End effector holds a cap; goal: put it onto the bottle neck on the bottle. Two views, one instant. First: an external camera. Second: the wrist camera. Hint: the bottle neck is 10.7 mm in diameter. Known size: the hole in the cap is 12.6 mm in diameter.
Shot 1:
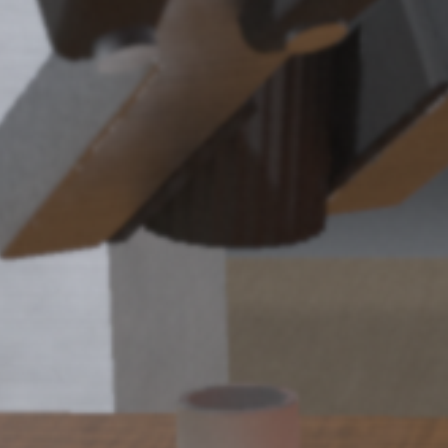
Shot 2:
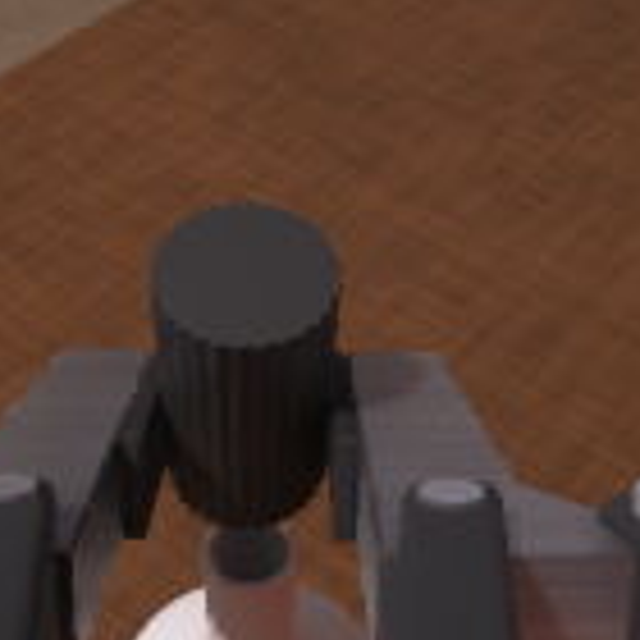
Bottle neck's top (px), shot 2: (249, 550)
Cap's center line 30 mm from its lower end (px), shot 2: (245, 271)
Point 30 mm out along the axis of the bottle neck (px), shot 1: (226, 54)
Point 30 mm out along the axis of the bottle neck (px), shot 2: (245, 364)

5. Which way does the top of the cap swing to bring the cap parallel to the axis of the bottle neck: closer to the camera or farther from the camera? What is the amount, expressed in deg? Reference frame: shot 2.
Farther, 7°

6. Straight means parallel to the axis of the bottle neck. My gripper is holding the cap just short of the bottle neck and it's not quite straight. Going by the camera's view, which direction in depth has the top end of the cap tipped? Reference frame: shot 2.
Toward the camera

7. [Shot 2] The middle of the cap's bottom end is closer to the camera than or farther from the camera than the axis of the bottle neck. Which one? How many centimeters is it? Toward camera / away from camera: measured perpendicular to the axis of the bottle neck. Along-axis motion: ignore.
0.00 cm
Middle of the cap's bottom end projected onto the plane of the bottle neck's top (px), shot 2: (248, 550)
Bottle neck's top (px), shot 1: (237, 397)
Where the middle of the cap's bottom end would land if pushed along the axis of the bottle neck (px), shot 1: (236, 397)
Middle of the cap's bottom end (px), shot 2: (246, 461)
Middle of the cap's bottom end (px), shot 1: (230, 221)

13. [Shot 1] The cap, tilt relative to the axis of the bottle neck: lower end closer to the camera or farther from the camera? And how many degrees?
Farther, 6°
